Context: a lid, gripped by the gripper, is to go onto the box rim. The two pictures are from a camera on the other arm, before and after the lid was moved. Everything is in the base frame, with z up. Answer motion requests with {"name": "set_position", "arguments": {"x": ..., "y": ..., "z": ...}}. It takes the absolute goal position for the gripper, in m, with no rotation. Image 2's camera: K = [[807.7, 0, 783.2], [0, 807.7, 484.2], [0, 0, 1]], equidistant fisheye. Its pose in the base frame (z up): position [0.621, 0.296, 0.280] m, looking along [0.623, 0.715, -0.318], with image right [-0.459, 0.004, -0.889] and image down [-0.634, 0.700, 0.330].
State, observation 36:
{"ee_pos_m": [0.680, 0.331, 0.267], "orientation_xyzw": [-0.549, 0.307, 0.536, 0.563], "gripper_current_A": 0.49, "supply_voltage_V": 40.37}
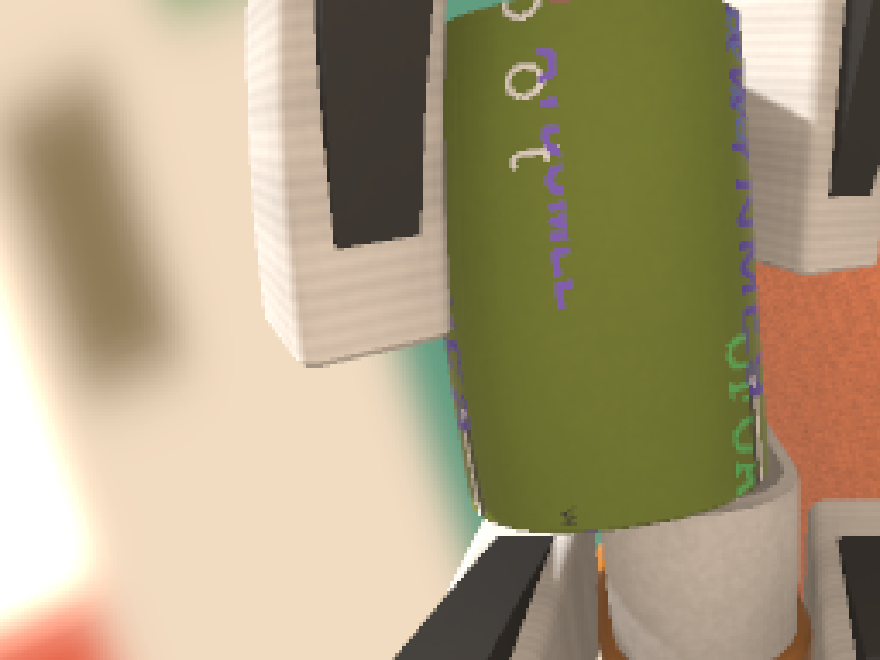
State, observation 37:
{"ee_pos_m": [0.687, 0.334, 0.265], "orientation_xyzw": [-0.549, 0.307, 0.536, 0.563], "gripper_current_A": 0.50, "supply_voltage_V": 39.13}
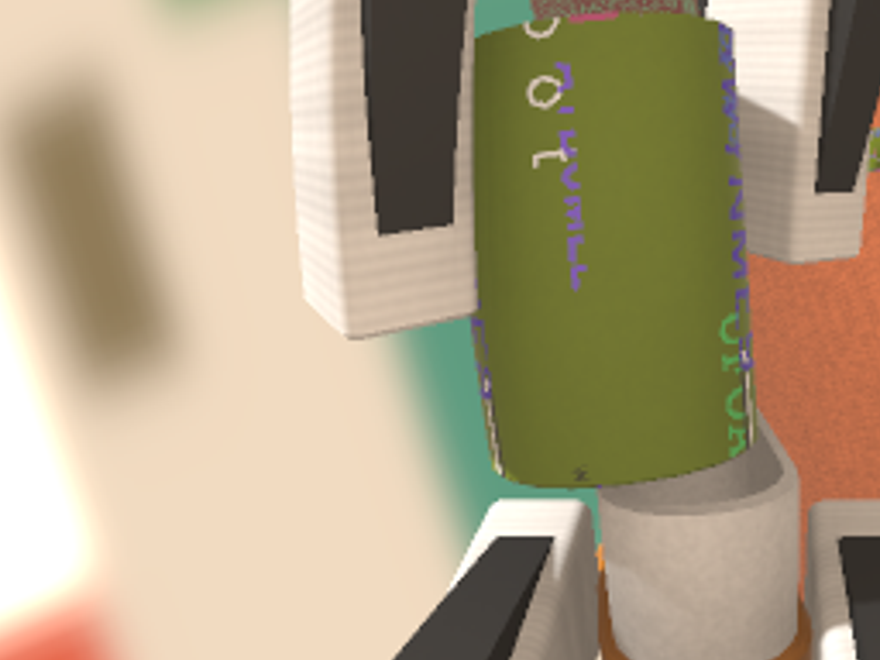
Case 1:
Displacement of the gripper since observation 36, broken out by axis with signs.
[0.007, 0.003, -0.002]

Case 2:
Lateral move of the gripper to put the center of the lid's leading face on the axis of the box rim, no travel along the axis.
{"name": "set_position", "arguments": {"x": 0.683, "y": 0.333, "z": 0.260}}

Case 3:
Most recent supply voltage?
39.13 V
